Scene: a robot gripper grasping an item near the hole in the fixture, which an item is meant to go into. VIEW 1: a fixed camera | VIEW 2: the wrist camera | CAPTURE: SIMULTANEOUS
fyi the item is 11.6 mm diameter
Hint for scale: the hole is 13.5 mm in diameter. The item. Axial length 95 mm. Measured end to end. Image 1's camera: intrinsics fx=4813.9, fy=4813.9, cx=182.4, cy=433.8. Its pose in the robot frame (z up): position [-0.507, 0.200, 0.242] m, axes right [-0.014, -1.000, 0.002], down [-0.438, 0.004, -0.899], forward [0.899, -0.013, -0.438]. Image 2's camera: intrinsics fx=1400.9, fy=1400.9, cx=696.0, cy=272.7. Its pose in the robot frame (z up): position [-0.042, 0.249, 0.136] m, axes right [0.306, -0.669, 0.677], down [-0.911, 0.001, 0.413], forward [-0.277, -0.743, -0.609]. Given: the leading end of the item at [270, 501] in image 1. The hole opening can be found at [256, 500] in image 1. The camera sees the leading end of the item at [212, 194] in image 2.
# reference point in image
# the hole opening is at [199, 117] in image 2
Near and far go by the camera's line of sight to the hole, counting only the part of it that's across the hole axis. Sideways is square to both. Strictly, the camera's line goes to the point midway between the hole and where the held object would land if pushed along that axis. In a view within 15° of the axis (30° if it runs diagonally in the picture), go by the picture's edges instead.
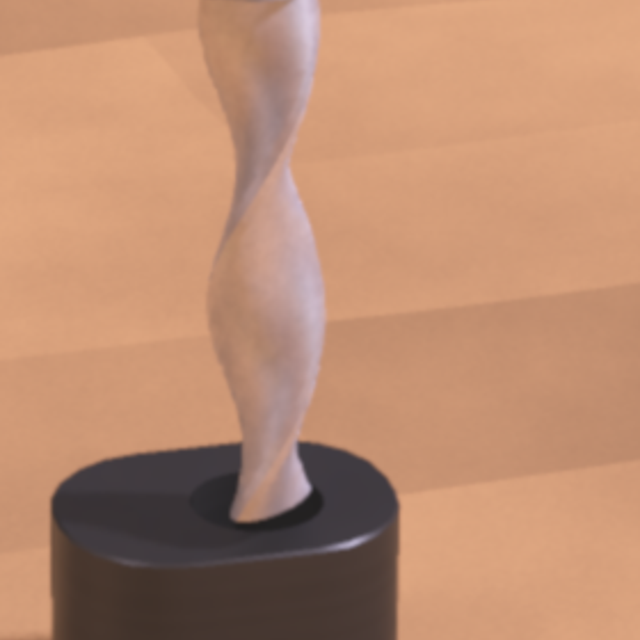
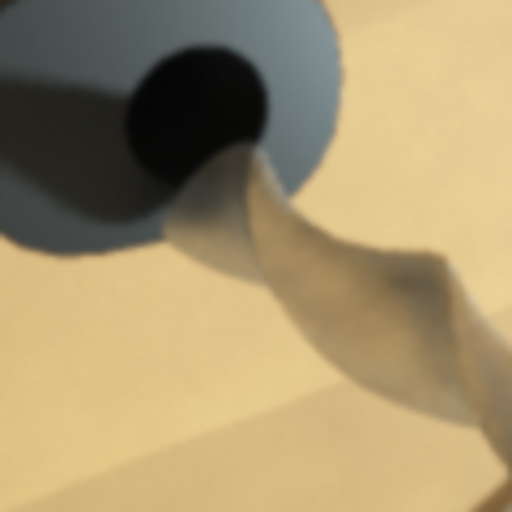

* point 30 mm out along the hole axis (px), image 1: [259, 225]
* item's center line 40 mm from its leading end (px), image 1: [260, 113]
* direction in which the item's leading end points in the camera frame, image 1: [0.03, 0.93, 0.36]
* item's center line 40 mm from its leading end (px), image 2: [471, 365]
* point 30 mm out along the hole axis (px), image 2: [383, 254]
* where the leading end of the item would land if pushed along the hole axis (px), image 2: [197, 181]
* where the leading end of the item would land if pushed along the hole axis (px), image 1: [269, 528]

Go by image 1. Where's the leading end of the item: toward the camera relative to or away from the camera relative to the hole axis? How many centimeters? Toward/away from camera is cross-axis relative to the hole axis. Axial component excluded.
toward, 0.60 cm

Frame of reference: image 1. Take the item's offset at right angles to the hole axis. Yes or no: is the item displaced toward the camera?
Yes

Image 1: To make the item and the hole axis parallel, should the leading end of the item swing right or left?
left

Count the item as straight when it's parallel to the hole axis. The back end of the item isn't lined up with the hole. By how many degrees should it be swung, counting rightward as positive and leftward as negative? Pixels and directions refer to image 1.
+2°

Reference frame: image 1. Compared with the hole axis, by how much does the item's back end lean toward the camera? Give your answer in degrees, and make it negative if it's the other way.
-5

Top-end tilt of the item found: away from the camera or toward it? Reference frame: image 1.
The top end is tilted 5° away from the camera.

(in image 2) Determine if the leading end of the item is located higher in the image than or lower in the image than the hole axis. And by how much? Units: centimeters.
lower, 0.46 cm

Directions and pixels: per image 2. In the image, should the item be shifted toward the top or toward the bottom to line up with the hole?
Toward the top
